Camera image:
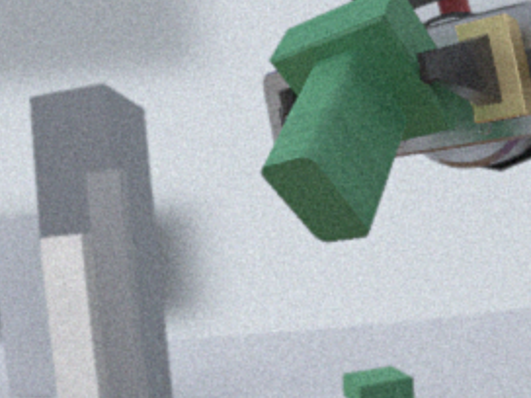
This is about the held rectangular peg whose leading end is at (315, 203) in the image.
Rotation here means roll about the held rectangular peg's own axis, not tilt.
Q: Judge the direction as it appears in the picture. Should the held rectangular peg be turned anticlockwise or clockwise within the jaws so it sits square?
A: clockwise
